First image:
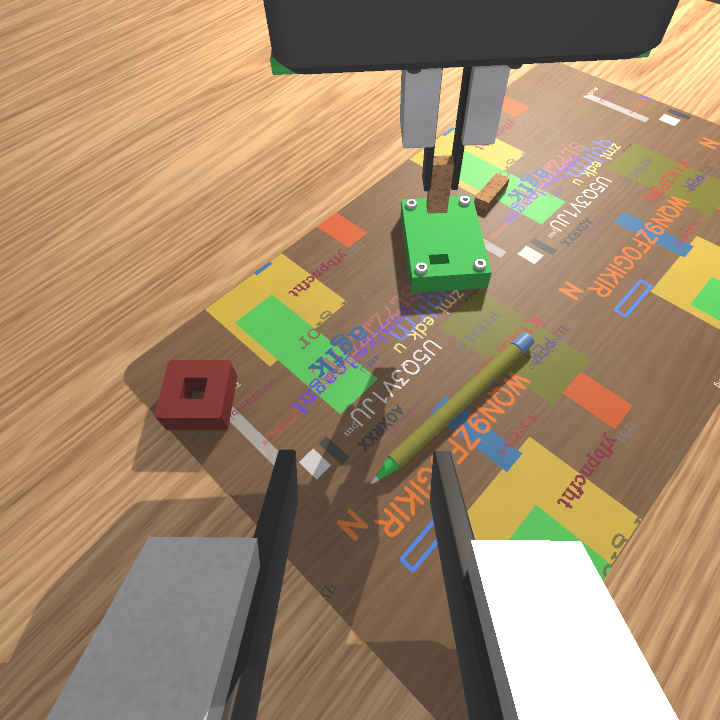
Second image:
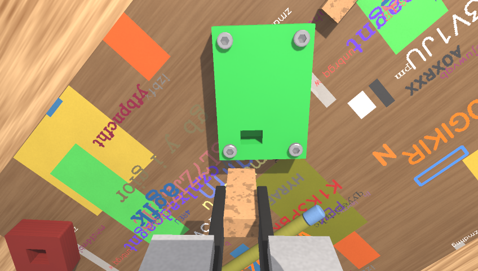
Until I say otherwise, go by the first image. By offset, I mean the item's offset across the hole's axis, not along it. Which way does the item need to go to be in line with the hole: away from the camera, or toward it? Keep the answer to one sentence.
It needs to go away from the camera.
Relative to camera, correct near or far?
Far
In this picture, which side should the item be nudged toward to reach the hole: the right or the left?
It should be nudged toward the right.
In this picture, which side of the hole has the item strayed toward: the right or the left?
It has strayed toward the left.
